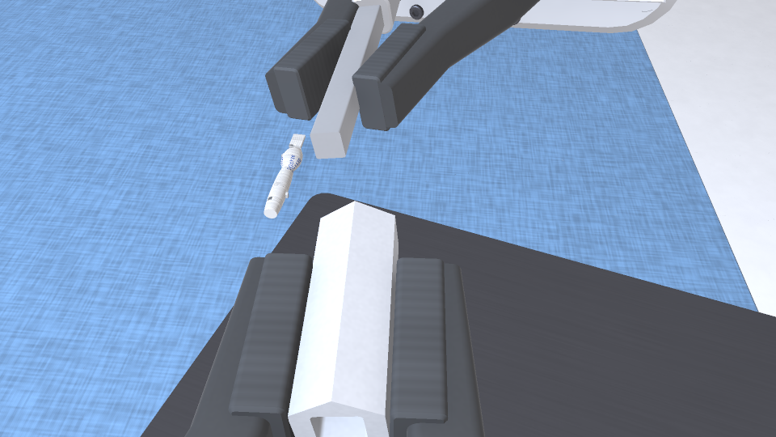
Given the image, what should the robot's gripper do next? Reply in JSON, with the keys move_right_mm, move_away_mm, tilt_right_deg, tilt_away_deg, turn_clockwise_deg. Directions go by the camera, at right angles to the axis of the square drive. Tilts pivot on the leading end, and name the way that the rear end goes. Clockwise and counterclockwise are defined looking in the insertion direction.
{"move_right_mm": -10.0, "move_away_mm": 6.1, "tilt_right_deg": -5, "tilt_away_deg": -1, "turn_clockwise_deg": -4}
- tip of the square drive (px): (327, 145)
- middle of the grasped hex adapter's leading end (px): (360, 230)
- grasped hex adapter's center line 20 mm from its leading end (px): (350, 329)
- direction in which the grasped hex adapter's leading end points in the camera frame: [0.04, -0.69, 0.72]
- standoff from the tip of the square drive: 28 mm
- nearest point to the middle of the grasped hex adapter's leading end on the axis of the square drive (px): (296, 239)
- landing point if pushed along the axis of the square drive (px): (382, 136)
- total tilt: 5°
